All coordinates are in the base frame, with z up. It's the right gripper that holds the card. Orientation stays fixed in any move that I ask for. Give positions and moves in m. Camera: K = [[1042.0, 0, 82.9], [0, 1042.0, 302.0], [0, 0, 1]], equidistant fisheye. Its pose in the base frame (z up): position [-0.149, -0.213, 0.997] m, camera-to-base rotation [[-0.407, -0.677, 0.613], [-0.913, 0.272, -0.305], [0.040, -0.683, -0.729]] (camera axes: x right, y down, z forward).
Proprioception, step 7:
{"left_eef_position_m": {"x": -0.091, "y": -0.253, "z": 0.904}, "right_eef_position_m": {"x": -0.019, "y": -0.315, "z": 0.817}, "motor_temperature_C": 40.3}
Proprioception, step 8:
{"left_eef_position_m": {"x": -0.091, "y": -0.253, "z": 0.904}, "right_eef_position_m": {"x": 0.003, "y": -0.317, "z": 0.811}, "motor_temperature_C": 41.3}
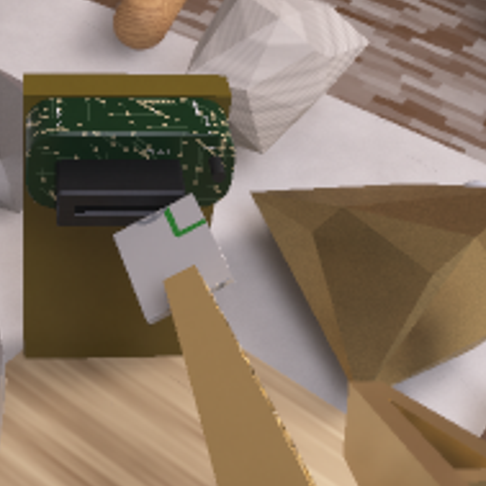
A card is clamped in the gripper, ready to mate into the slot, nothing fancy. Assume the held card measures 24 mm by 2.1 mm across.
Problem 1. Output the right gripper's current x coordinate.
0.003 m
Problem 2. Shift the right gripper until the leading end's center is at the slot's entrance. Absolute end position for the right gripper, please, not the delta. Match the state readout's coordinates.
{"x": 0.008, "y": -0.310, "z": 0.811}
